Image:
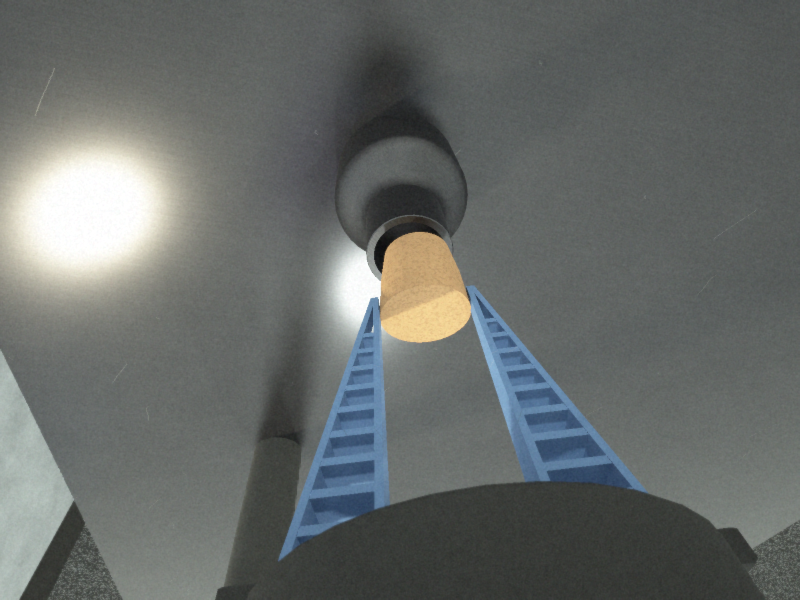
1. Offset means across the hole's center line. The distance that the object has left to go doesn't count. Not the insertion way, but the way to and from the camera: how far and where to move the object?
5.2 mm farther from the camera
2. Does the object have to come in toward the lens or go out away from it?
out
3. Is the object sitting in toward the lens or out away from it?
in
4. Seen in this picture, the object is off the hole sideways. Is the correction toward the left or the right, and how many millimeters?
Toward the left, 2.8 mm
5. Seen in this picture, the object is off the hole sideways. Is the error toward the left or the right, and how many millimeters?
Toward the right, 2.8 mm
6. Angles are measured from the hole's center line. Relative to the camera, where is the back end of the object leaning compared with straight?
Away from the camera
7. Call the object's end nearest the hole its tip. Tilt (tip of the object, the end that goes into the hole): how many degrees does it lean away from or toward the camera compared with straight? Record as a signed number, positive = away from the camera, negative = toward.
-12°
